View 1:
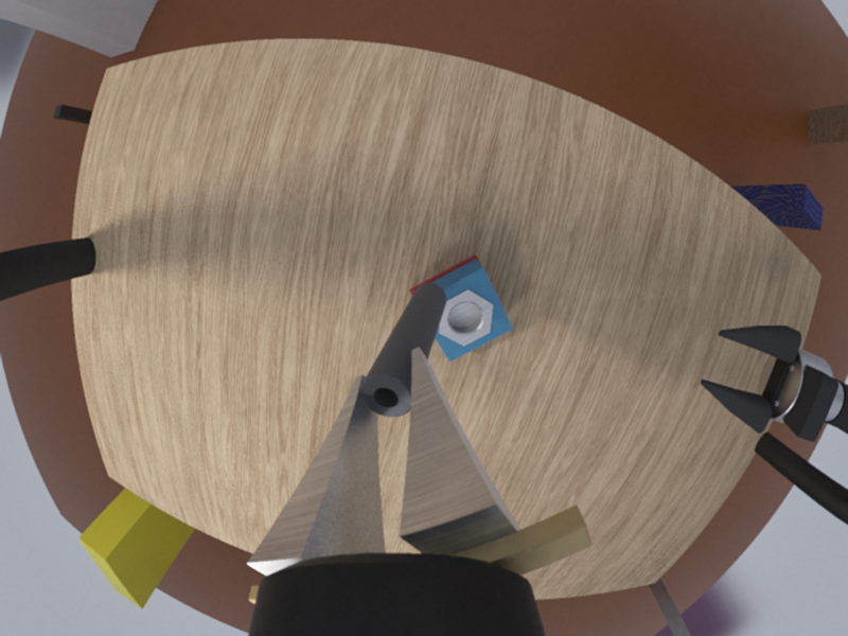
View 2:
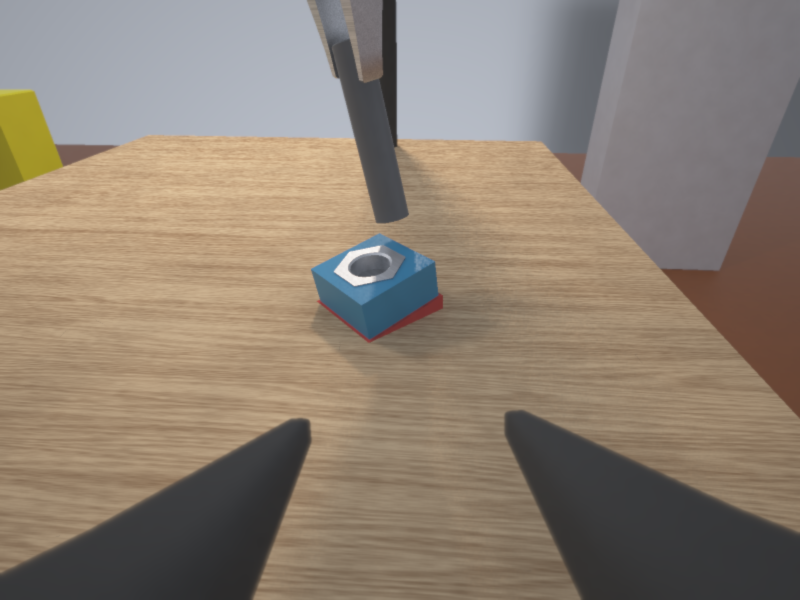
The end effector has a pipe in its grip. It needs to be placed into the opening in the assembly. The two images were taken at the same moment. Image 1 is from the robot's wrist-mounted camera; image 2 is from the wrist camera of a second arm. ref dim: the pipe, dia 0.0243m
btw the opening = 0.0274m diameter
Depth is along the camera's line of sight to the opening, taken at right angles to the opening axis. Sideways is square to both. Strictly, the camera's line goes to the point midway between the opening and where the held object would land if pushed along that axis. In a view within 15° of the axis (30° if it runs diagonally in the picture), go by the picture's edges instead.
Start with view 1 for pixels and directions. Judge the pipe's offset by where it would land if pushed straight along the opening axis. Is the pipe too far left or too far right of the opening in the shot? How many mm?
Left, 20.3 mm

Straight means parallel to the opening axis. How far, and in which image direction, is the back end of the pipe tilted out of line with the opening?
15° to the left

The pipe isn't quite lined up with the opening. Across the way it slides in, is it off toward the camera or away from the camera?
toward

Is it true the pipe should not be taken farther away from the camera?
No
